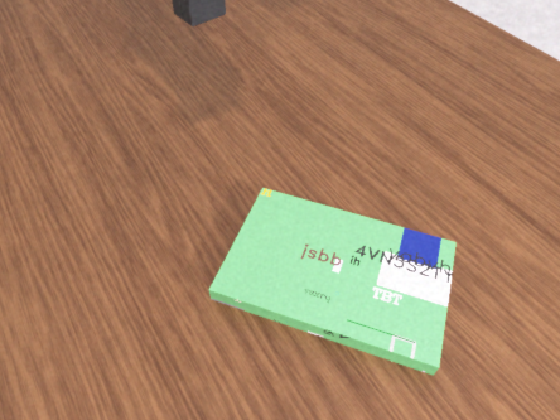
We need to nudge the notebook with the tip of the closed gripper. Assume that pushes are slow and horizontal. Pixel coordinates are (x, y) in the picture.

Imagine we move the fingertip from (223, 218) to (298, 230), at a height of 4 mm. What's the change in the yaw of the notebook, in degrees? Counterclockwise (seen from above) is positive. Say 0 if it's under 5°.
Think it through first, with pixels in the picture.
In the picture, it goes mostly right.
The center of mass is at (337, 269).
The push's line passes above the center of mass.
Pushing right, above the center of mass, turns it clockwise.
Answer: -15
